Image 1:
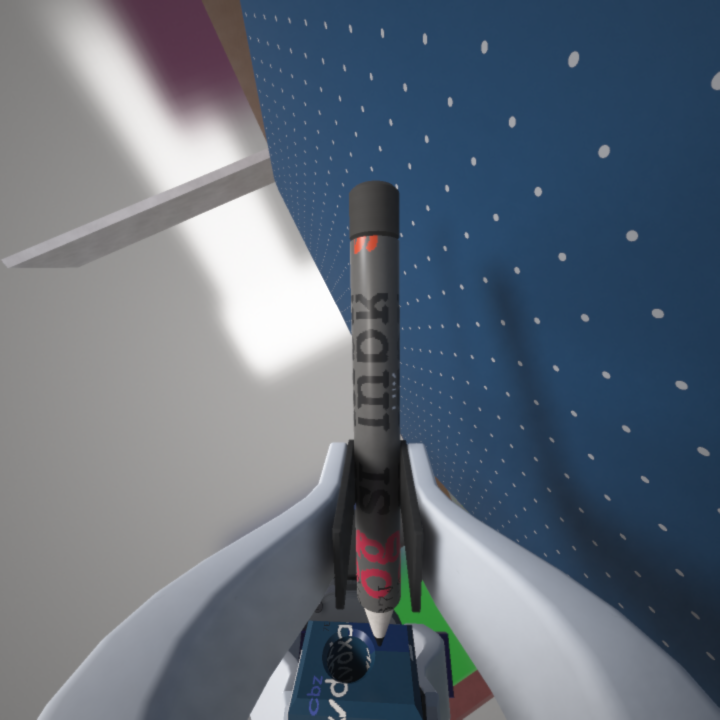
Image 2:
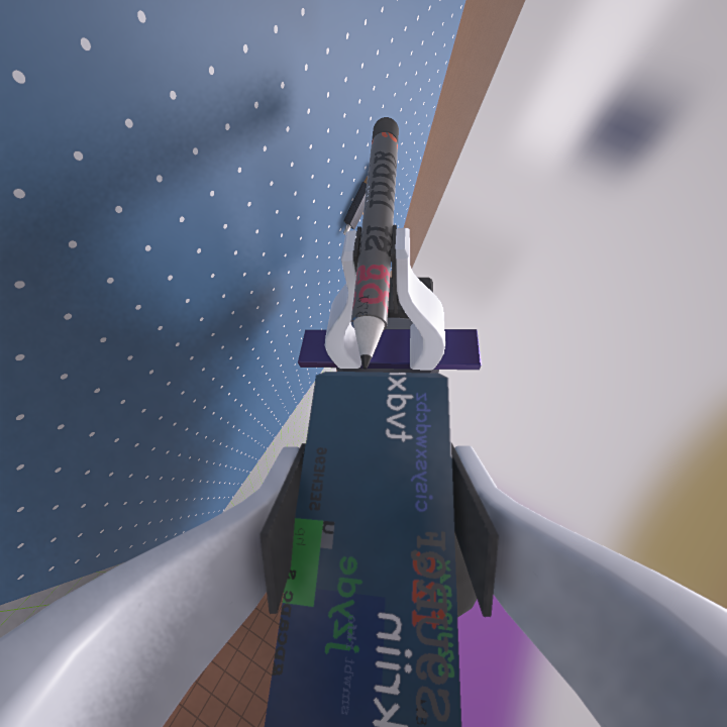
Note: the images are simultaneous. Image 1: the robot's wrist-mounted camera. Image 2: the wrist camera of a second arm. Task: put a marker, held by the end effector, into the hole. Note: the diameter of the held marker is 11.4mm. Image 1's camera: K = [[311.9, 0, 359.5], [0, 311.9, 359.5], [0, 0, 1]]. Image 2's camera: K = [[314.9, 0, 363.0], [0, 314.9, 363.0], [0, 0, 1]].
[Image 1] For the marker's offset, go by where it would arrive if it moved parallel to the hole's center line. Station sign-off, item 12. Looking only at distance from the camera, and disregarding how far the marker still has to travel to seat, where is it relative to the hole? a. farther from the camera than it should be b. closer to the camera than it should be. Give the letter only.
b
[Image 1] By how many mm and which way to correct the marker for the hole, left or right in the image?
8 mm left
